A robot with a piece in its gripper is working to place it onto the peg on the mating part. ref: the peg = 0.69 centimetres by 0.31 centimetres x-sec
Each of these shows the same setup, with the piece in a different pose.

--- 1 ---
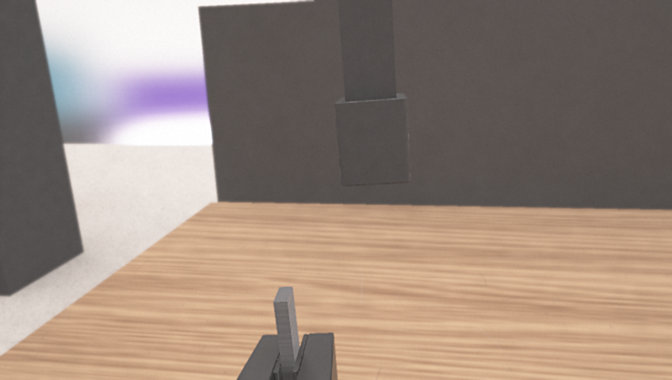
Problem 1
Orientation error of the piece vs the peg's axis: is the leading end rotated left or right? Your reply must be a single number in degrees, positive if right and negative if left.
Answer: 0
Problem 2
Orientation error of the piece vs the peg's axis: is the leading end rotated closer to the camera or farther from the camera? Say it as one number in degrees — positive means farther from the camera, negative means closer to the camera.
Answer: 0
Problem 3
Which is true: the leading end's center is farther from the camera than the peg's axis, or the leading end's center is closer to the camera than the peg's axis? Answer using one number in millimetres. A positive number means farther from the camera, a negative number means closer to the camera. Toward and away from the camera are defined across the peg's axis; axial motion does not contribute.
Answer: +11.4

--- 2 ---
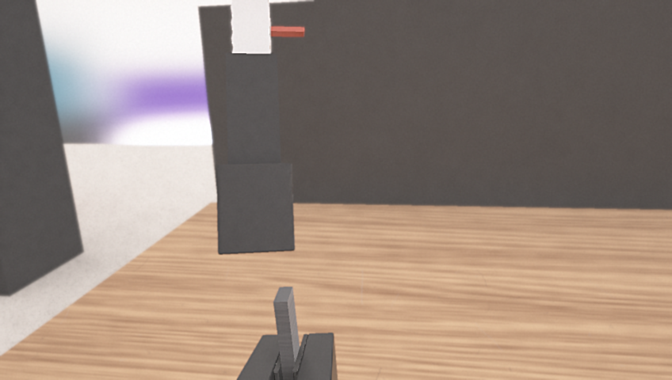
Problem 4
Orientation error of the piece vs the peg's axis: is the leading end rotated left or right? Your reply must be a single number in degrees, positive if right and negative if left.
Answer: -5
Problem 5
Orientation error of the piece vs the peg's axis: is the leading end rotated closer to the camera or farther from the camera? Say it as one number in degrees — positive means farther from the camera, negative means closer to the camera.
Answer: -21

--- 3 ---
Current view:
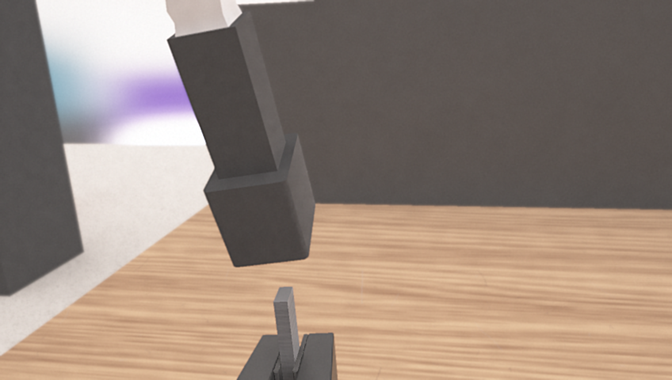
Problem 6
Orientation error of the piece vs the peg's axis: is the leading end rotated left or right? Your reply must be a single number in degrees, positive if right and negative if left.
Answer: +9
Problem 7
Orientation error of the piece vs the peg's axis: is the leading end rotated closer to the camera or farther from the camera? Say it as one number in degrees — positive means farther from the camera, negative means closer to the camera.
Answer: +16
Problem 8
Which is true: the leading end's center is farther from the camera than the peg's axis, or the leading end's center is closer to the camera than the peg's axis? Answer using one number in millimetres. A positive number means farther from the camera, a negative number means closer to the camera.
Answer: -2.7

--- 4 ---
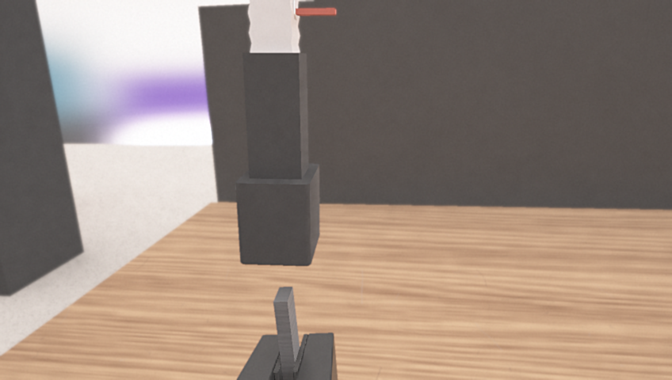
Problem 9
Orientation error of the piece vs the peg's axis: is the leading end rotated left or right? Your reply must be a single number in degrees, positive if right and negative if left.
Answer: -4
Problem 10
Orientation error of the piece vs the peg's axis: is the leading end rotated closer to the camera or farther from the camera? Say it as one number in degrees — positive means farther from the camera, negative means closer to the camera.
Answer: +2
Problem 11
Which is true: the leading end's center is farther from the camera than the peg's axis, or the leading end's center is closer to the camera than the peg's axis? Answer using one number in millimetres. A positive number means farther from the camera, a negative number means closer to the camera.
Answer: +5.1

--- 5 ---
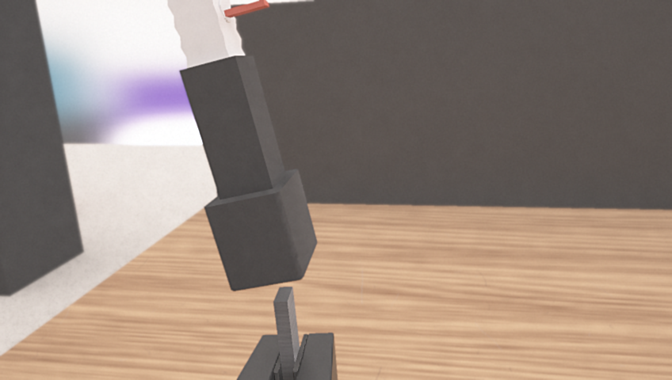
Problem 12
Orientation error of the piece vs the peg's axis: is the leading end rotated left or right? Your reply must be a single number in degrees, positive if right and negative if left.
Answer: +9
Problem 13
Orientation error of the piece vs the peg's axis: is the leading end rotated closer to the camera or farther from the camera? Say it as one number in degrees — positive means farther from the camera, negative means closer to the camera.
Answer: -2
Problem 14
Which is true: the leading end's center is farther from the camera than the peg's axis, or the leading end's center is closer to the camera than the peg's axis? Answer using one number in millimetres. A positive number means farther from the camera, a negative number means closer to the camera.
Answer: -2.4

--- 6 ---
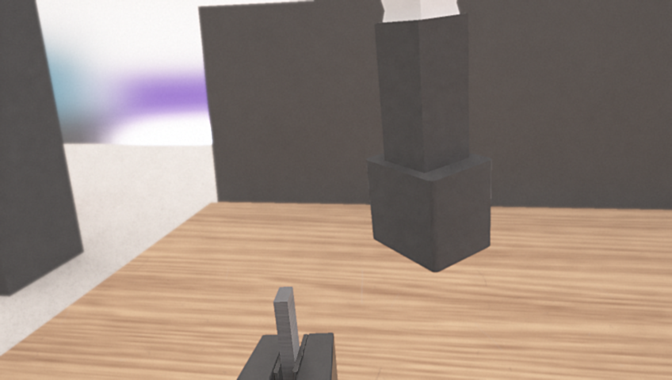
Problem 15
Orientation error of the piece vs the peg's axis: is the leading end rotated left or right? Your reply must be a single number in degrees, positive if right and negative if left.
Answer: +2
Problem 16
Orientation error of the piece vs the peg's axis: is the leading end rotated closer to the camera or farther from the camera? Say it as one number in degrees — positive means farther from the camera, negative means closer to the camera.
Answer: +7
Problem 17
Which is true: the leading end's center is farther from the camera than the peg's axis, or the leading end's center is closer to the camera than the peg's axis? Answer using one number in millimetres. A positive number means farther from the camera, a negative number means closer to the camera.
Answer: -5.5

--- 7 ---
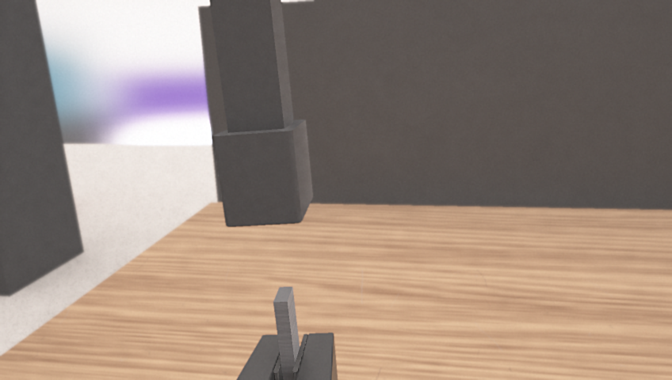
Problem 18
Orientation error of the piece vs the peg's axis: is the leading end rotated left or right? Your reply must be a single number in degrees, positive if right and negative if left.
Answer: 0
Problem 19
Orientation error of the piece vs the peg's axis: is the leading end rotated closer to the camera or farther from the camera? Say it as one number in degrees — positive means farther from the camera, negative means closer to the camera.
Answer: 0
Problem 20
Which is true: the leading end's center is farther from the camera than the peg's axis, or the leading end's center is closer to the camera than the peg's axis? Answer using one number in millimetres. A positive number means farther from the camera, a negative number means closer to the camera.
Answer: 0.0

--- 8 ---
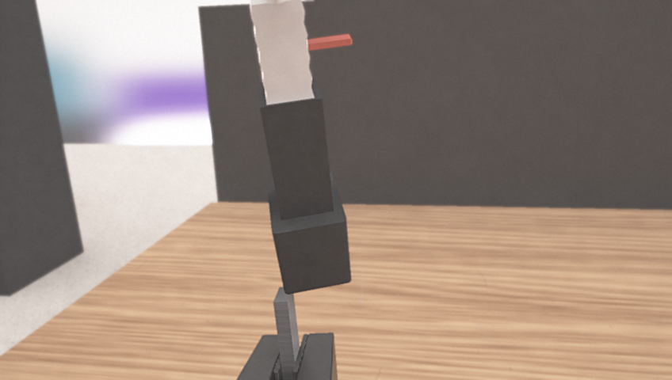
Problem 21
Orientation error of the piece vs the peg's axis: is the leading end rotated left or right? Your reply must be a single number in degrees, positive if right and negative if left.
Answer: +3
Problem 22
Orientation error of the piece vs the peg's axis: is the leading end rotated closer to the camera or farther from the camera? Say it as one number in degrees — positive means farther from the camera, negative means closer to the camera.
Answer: +20
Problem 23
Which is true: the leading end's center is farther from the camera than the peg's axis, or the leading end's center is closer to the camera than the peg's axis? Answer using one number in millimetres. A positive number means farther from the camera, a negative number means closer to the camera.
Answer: +7.0
